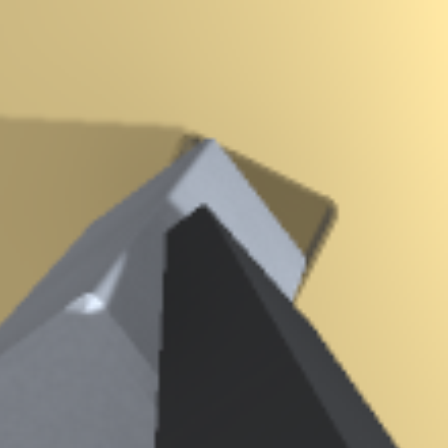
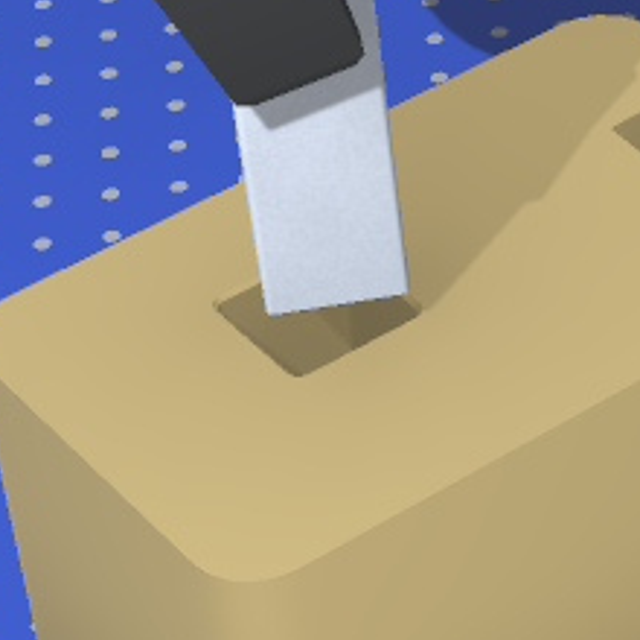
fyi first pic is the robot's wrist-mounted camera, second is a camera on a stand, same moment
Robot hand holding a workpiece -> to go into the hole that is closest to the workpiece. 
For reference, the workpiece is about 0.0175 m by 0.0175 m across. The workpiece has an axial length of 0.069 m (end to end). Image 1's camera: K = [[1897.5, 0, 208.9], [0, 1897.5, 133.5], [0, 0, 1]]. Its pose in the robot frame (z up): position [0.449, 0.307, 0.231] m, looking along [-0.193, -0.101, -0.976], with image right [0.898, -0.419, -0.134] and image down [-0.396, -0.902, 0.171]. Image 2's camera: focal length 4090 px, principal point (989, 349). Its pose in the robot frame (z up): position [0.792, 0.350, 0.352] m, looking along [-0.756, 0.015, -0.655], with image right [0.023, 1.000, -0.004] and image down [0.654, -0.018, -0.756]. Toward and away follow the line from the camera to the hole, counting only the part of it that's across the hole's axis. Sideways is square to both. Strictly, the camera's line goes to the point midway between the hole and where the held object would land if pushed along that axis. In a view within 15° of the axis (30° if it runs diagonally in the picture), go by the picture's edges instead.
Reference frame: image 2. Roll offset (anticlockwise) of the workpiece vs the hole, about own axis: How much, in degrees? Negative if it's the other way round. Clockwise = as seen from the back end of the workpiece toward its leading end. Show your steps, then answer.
Across its leading end, its midline runs from (268, 276) to (394, 256)
Matched to the hole, that would run from (278, 294) to (383, 240)
So it's rolled about 27° clockwise
Final answer: -27
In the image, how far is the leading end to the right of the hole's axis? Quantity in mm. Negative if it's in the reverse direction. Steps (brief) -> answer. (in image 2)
Leading end at (331, 266), hole at (317, 306)
Gap along the axis ≈ 4.7 mm
Pushed straight in, it lands at (335, 296)
Its miss has a component of 19.7 px to the right
Scale that way ≈ 8.2 px/mm
Offset = 19.7 / 8.2 = 2.4 mm
Final answer: 2.4
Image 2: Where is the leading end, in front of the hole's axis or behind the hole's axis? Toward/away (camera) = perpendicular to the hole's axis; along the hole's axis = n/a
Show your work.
Image 2: leading end at (331, 266), hole at (317, 306)
Image 1: leading end at (198, 242), hole at (227, 243)
Let g be the gap along the axis, d the offset away from image 2's camera, and s the offset to the right in image 2
s ≈ 2.4 mm
In image 2 it looks 4.5 mm out along the axis: 0.77 g + 0.64 d = 4.5
In image 1 it looks 1.4 mm out along the axis: 0.26 g + 0.87 d - 0.43 s = 1.4
Solving: g = 4.7 mm, d = 1.4 mm
Final answer: behind
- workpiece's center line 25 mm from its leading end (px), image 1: (162, 301)
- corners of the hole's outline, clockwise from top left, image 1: (187, 134), (336, 207), (265, 350), (119, 278)
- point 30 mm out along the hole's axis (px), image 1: (188, 314)
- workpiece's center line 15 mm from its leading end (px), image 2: (318, 170)
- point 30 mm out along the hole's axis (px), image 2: (289, 112)
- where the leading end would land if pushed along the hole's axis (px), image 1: (204, 232)
